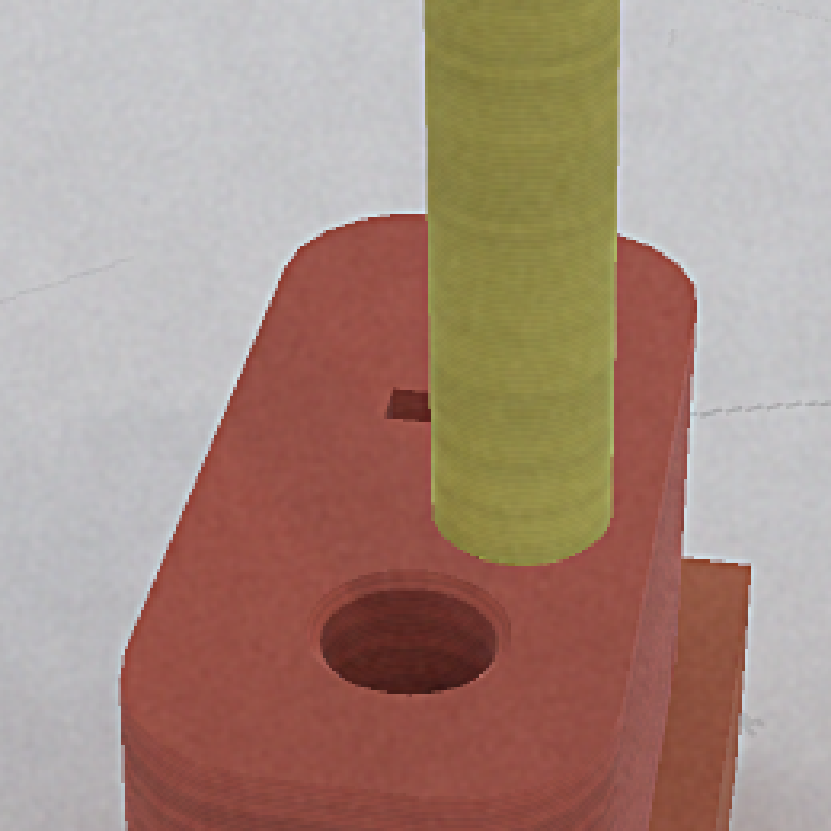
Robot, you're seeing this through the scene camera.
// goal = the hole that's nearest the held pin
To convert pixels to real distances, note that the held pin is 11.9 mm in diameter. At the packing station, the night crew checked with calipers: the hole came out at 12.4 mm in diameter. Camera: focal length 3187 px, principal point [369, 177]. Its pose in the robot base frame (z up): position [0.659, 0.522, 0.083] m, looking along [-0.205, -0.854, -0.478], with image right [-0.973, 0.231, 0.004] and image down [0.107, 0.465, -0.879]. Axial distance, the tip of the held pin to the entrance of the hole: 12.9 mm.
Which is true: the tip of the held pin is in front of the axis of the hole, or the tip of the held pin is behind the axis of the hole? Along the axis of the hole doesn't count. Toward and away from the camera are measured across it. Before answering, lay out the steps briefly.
Tip at [522, 518], hole at [408, 630]
Gap along the axis ≈ 12.9 mm
Pushed straight in, it lands at [517, 674]
Its miss has a component of 41.4 px toward the viewer
Scale that way ≈ 8.81 px/mm
Offset = 41.4 / 8.81 = 4.7 mm
Answer: in front
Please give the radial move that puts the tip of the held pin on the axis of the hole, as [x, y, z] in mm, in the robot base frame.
[6.0, -6.5, 0.0]
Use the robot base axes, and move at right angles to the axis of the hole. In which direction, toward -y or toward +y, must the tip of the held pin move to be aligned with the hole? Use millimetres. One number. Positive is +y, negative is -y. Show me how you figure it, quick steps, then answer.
Move to the right ≈ -7.5 mm, along [-0.96, 0.27, 0.00]
Move away from the viewer ≈ 4.7 mm, along [-0.27, -0.96, 0.00]
y: -7.5 × 0.27 + 4.7 × -0.96 = -6.5 mm
Answer: -6.5
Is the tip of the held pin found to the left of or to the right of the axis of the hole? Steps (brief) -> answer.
Tip at [522, 518], hole at [408, 630]
Gap along the axis ≈ 12.9 mm
Pushed straight in, it lands at [517, 674]
Its miss has a component of 109.2 px to the right
Scale that way ≈ 14.49 px/mm
Offset = 109.2 / 14.49 = 7.5 mm
Answer: right
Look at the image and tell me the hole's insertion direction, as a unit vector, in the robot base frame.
[0.00, 0.00, -1.00]
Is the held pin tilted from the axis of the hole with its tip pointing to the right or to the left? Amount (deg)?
right, 2 deg
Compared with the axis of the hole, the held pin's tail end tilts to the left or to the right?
left
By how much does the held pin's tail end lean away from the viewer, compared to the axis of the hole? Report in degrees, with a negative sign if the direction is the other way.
-1
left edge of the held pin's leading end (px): [442, 518]
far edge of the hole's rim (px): [411, 578]
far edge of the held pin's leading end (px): [521, 473]
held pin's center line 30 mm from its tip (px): [522, 120]
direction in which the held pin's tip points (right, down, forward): [0.02, 0.87, 0.49]
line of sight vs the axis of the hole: 53 deg
